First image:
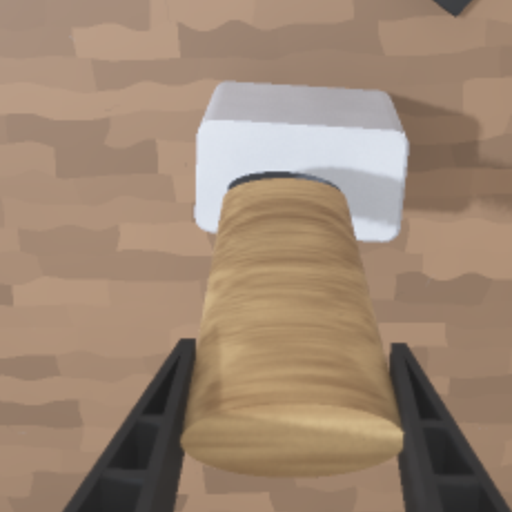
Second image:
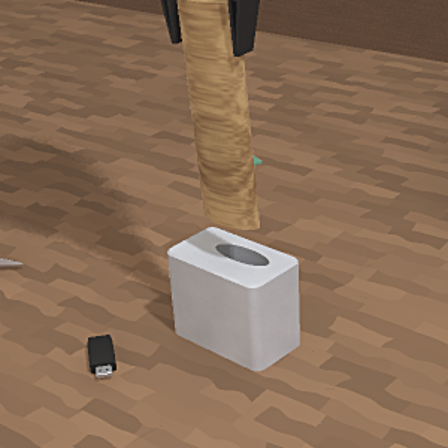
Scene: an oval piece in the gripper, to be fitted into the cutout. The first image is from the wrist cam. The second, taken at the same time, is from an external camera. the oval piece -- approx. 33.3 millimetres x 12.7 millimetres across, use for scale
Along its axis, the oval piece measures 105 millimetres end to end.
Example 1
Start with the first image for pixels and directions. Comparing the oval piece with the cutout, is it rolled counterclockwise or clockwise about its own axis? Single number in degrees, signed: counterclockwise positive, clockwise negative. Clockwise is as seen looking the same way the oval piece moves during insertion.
+2.5

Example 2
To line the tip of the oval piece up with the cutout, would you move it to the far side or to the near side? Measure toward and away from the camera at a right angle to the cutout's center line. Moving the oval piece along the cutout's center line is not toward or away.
far side

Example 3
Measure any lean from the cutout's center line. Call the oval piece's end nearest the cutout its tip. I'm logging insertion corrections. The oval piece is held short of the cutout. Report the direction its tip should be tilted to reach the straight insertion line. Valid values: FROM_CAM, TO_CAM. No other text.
TO_CAM

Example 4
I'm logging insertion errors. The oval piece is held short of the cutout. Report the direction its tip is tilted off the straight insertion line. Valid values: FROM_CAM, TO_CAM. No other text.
FROM_CAM

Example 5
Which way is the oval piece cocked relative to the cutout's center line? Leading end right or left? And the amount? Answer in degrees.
1.7° left

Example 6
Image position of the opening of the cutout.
(284, 192)

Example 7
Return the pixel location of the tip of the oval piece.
(284, 200)

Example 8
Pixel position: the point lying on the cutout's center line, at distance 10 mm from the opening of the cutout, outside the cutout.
(284, 205)

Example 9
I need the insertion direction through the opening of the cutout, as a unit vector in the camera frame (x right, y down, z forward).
[0.00, -0.29, 0.96]

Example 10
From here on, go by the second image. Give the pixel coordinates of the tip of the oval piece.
(231, 220)

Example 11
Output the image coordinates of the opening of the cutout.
(242, 254)

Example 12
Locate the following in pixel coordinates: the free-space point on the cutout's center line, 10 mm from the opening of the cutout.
(241, 236)

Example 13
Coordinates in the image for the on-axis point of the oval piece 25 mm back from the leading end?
(226, 172)

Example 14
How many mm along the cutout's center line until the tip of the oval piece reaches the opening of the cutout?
21.2 mm

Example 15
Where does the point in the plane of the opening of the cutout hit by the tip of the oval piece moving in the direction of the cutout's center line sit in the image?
(234, 259)

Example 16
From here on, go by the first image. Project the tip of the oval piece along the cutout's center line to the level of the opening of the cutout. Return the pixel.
(286, 174)
